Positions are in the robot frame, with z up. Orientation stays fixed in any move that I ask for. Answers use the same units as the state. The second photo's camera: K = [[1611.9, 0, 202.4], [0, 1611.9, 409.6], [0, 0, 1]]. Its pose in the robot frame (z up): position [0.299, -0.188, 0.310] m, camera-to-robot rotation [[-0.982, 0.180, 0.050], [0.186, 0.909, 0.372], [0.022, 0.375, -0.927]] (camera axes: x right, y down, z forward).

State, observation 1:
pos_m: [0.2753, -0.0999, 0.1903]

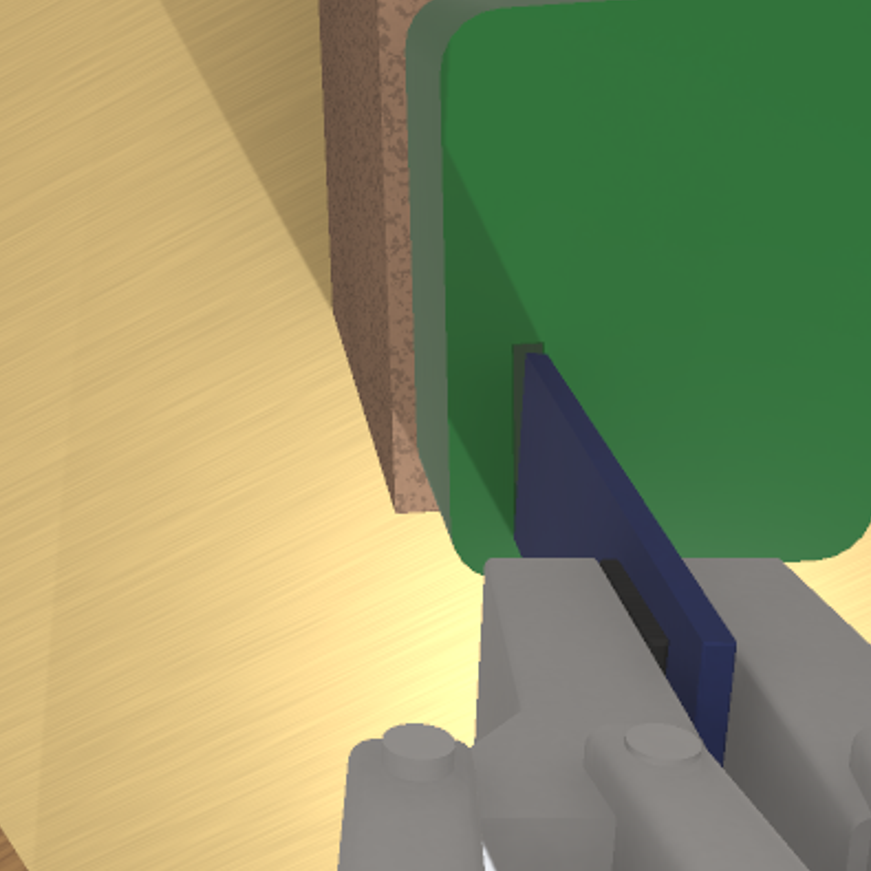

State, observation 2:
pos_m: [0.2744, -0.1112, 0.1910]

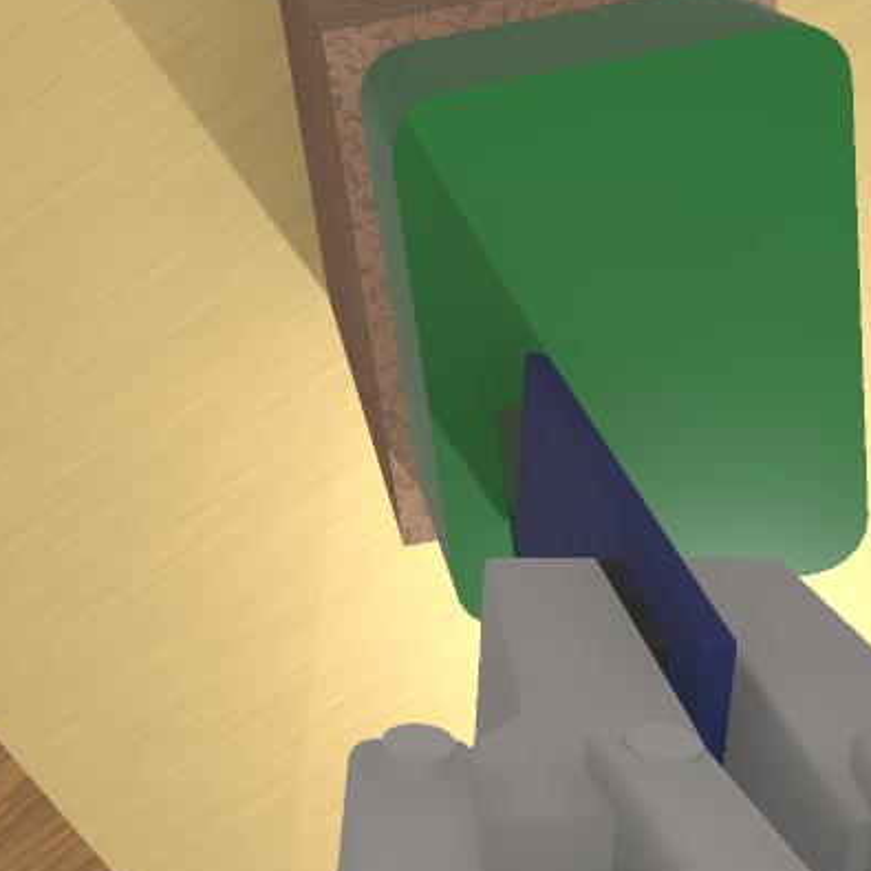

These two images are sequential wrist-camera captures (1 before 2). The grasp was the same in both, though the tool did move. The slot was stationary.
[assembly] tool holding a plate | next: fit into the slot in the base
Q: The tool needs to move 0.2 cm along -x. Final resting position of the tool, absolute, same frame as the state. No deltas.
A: [0.2724, -0.1112, 0.1910]
